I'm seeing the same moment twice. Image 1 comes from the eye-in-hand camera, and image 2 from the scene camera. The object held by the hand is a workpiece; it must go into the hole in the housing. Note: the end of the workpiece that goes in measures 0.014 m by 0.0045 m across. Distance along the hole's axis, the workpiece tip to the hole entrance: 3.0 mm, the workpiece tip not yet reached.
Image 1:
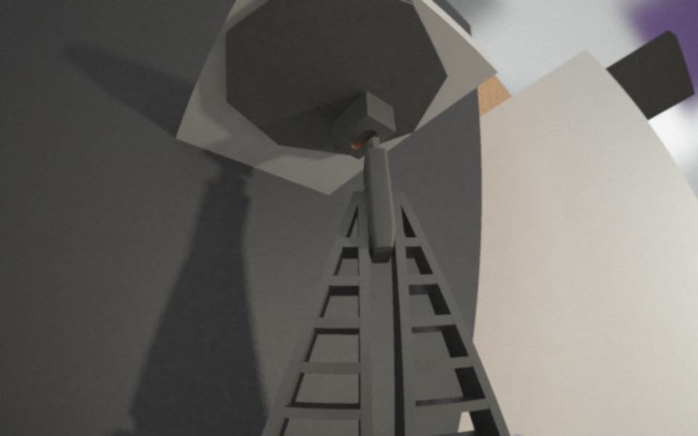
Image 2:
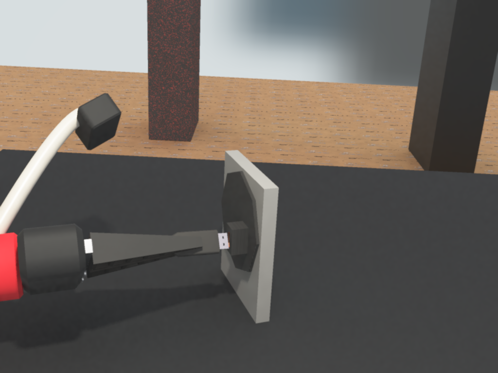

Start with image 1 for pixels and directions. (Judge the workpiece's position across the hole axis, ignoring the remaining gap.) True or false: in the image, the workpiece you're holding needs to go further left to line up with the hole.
True
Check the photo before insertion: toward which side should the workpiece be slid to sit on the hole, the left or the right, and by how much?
The left, 4.1 mm
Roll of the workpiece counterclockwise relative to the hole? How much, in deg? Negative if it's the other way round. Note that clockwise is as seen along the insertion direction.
37.1
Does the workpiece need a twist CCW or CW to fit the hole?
It needs a 37.1° twist CW.
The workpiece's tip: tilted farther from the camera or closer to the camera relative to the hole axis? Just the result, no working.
farther
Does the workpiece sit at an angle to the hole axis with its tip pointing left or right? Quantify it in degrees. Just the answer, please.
left, 1.8°
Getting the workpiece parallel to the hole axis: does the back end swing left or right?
left
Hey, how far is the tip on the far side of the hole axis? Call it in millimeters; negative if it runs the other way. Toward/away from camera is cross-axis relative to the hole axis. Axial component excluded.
2.7
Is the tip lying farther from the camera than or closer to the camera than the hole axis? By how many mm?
farther, 2.7 mm
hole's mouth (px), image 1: [363, 139]
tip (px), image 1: [372, 147]
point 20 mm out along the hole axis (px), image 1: [364, 176]
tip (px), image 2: [227, 241]
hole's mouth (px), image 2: [228, 239]
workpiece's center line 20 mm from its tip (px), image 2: [205, 242]
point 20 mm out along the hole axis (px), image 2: [207, 241]
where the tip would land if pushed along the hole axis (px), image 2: [230, 240]
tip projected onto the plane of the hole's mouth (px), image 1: [372, 142]
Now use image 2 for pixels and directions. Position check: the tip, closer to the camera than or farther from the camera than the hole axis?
closer
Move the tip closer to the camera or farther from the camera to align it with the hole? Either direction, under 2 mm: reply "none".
farther
